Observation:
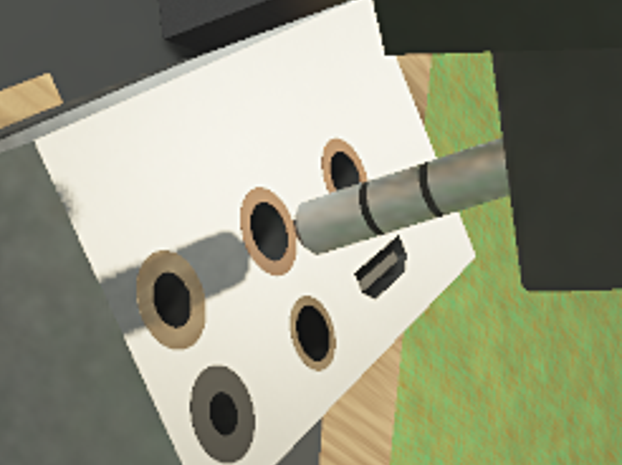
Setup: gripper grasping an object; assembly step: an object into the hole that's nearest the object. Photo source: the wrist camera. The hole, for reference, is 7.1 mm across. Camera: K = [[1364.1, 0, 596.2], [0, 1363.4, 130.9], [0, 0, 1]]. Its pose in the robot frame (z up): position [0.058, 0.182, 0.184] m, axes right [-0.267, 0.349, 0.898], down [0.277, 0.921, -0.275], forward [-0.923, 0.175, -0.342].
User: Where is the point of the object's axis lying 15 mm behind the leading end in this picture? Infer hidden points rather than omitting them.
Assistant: (420, 193)
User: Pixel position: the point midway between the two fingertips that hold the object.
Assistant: (601, 166)
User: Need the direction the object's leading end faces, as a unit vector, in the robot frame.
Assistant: [0.09, -0.01, -1.00]
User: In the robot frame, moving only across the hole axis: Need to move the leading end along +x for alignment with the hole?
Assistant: no
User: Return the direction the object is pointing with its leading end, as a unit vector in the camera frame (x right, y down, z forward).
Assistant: [-0.92, 0.29, 0.26]
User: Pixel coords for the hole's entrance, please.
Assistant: (269, 231)
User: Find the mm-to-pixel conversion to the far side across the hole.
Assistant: 5.0
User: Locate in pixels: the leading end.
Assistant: (304, 230)
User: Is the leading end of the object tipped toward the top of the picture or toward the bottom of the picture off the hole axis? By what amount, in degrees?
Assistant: 1° down
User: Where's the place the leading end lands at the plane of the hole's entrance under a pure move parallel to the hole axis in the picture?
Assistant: (267, 241)
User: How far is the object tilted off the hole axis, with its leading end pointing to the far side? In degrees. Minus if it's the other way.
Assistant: -5
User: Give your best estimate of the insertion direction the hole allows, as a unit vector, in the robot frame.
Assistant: [0.00, 0.00, -1.00]
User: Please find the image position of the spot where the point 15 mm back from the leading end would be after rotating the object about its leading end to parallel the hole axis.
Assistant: (415, 196)
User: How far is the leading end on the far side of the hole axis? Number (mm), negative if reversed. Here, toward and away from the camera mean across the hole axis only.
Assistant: -0.9
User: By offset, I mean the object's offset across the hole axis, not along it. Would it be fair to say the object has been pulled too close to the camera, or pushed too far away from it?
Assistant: pulled
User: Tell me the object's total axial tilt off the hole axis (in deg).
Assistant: 5
